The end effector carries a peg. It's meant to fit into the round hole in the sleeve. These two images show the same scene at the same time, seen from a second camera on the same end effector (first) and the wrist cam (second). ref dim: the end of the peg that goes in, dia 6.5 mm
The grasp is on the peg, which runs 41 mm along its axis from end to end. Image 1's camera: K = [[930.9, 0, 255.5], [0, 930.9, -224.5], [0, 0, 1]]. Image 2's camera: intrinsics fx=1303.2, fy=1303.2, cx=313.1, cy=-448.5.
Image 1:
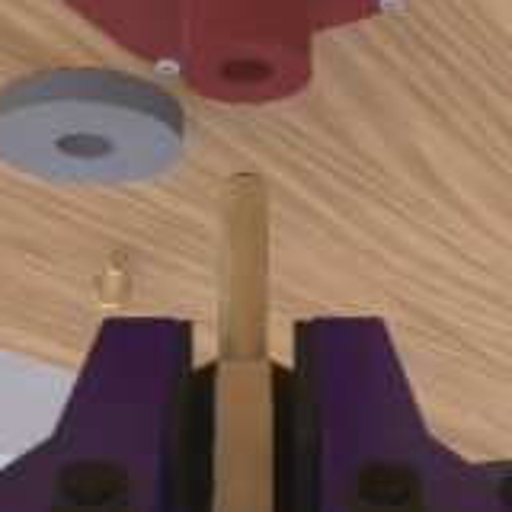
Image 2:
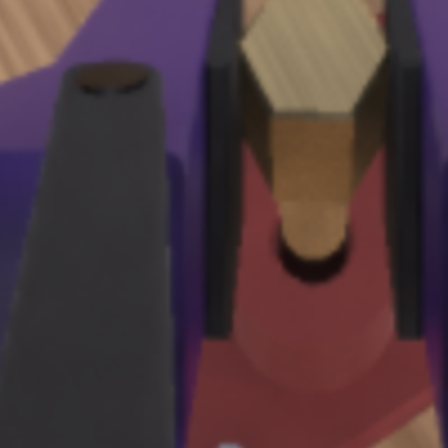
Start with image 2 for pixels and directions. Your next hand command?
Shift the peg 4 mm farther from the camera. Then slide it straight in.
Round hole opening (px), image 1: [246, 73]
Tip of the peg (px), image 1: [244, 180]
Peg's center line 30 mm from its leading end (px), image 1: [242, 439]
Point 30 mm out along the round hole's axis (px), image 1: [244, 281]
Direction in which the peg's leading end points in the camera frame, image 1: [0.00, -0.71, 0.71]
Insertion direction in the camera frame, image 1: [0.00, -0.71, 0.71]
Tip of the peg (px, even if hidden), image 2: [313, 225]
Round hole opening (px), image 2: [313, 239]
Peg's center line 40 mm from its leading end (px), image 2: [313, 53]
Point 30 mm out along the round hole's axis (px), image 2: [313, 137]
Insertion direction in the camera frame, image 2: [0.00, 0.71, 0.71]
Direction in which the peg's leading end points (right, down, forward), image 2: [0.00, 0.71, 0.71]
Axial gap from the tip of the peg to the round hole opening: 18 mm
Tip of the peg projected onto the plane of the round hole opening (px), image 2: [313, 281]
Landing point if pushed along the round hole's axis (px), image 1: [245, 60]
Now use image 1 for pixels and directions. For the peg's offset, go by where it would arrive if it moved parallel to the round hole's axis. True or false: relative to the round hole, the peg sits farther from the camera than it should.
False
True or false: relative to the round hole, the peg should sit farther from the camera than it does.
True
